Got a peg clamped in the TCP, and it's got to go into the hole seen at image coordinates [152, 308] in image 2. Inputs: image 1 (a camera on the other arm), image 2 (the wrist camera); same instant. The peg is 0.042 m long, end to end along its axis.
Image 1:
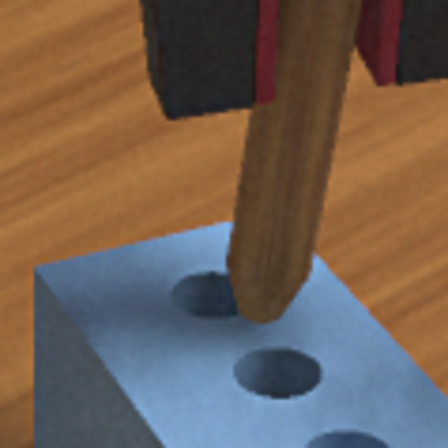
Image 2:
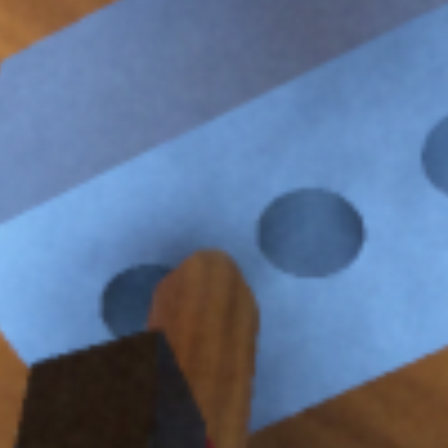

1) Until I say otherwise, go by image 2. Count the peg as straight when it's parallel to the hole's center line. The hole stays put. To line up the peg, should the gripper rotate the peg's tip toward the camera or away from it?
Rotate the tip 4° toward the camera.

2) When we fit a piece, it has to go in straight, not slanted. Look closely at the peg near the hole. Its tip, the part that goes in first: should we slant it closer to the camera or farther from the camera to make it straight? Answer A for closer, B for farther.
A

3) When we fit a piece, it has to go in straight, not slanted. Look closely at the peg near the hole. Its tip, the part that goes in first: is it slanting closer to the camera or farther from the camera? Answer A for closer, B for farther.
B

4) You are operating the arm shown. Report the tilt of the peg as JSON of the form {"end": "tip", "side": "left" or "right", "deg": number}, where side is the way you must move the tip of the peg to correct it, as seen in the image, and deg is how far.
{"end": "tip", "side": "left", "deg": 5}

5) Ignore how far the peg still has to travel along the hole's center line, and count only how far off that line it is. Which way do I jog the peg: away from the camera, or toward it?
away

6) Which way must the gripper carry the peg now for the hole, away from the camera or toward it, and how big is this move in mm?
Away from the camera, 6.0 mm.

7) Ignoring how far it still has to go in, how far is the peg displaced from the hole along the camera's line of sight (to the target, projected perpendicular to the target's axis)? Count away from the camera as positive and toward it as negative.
-6.0 mm

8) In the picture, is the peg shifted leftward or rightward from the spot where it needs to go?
It's shifted rightward.
